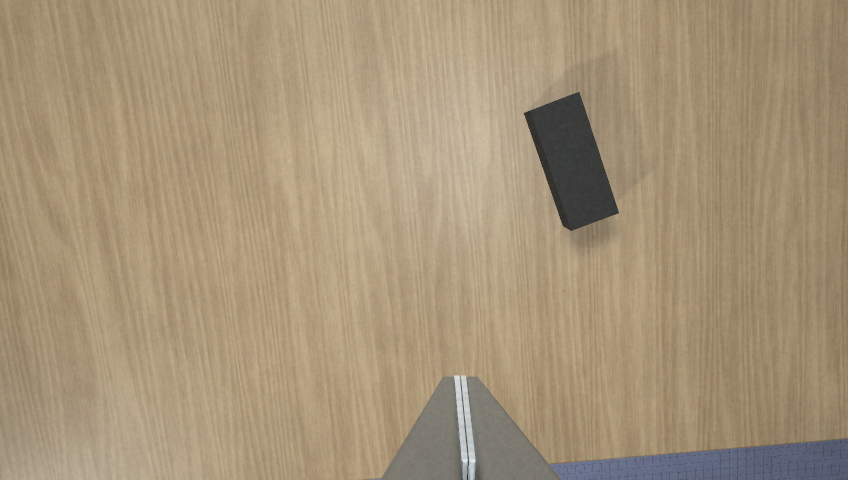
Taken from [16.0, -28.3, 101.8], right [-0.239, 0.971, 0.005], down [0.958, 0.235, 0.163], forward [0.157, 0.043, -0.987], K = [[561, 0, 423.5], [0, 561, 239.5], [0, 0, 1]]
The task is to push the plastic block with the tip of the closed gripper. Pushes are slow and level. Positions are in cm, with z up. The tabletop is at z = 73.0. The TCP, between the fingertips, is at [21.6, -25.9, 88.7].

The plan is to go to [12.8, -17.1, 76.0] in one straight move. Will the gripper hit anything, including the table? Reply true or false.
false
